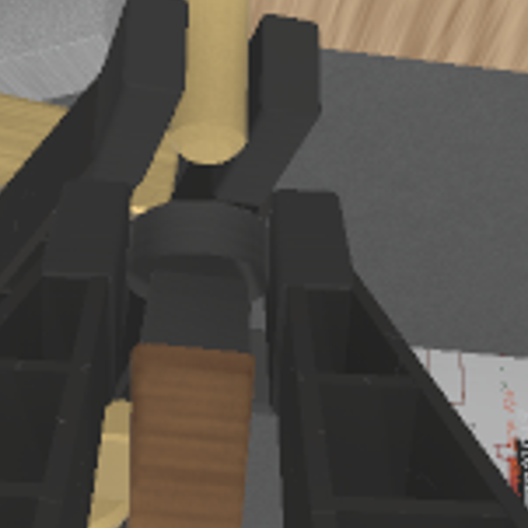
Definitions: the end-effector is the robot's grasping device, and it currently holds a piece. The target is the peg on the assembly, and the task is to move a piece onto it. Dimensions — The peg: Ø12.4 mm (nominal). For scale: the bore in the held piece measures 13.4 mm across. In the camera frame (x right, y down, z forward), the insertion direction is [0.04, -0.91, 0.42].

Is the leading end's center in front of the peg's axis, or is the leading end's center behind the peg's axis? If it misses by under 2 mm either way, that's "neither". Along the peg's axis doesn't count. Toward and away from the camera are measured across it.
In front
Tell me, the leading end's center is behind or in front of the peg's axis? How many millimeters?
13.7 mm in front
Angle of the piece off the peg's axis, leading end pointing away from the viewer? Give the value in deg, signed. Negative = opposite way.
2
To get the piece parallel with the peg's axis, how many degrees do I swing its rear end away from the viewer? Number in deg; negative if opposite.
2
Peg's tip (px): (206, 152)
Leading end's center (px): (200, 231)
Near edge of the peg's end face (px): (207, 140)
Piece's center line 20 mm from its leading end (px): (193, 361)
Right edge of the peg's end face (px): (232, 153)
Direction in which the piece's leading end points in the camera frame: [0.04, -0.89, 0.46]
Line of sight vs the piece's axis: 64°
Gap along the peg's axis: 19.9 mm
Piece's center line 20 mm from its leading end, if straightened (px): (194, 363)
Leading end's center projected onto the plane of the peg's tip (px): (205, 111)
